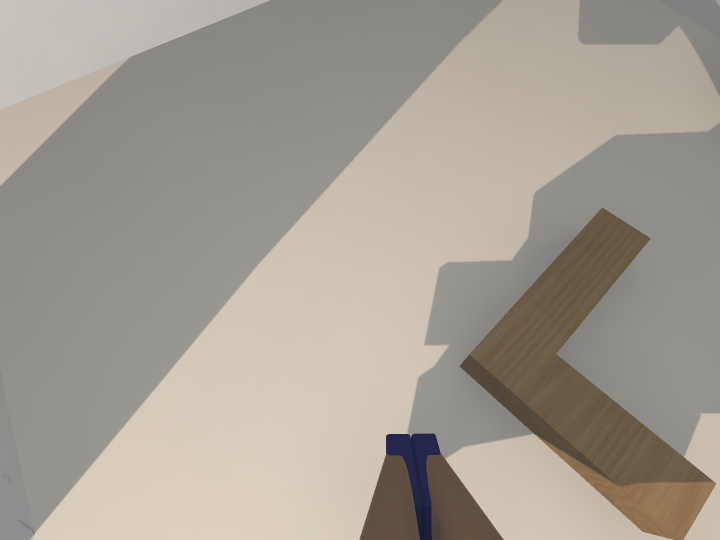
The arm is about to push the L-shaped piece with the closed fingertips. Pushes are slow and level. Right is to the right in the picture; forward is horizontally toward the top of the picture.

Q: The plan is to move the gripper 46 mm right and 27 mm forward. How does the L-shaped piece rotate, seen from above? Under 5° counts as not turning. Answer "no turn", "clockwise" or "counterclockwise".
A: no turn

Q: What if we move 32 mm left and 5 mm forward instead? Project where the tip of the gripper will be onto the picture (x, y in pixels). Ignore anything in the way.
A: (311, 443)

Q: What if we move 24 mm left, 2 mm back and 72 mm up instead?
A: (290, 473)
